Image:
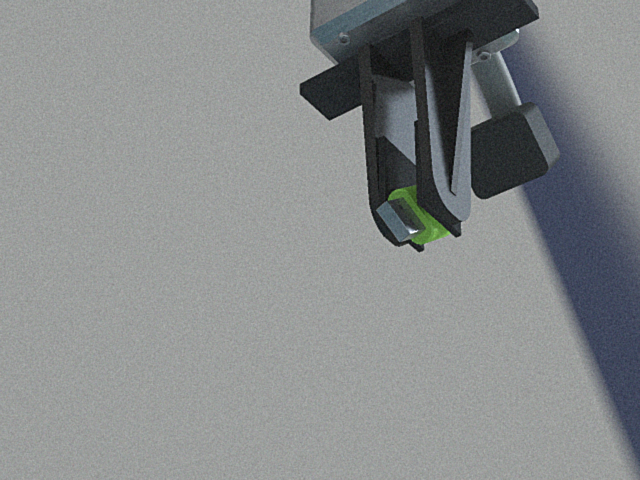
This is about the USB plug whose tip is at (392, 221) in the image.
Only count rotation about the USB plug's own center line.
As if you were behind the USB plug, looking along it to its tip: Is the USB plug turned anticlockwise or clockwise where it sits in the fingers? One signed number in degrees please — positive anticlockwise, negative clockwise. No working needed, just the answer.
-16.1
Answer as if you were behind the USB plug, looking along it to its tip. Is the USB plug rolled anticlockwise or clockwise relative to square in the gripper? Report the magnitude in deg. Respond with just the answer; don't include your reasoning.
clockwise, 16.1 deg
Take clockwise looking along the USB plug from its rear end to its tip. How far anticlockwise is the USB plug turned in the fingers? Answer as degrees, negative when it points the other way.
-16.1
